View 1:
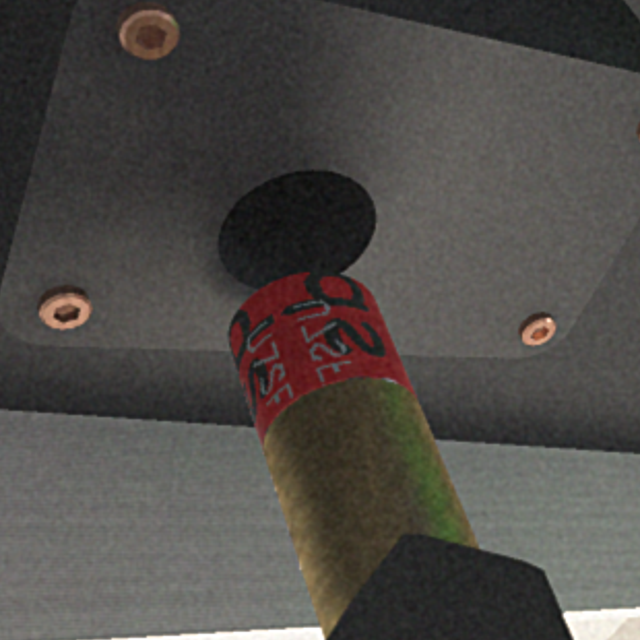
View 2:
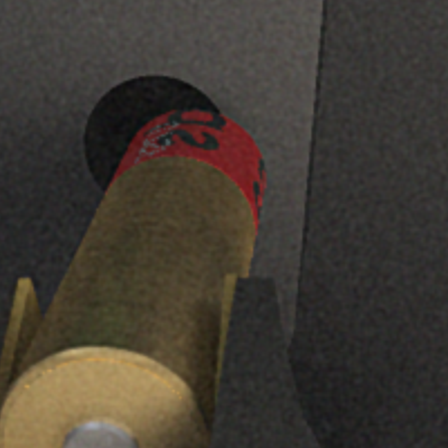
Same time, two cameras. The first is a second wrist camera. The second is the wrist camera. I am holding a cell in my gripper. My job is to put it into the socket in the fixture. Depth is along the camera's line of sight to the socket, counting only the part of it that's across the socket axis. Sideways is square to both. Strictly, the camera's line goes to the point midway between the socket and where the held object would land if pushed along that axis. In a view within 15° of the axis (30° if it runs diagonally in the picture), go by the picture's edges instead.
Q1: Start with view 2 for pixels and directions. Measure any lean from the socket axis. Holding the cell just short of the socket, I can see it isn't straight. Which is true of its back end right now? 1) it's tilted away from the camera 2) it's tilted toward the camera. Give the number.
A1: 1

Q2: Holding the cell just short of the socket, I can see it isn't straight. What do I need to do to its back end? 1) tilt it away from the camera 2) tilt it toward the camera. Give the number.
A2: 2

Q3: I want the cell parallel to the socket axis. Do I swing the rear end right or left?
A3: Left

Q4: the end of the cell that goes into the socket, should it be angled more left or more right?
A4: right
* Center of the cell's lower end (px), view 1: [303, 324]
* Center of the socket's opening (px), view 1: [299, 233]
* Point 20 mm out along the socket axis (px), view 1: [371, 382]
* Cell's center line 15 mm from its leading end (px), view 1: [347, 442]
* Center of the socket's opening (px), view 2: [157, 146]
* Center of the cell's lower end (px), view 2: [195, 175]
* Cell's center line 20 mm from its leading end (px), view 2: [166, 257]
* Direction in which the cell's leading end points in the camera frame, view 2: [-0.01, -0.31, 0.95]
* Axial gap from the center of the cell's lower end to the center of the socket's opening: 7 mm
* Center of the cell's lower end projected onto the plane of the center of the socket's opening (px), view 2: [204, 154]
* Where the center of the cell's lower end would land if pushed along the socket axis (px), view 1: [279, 271]
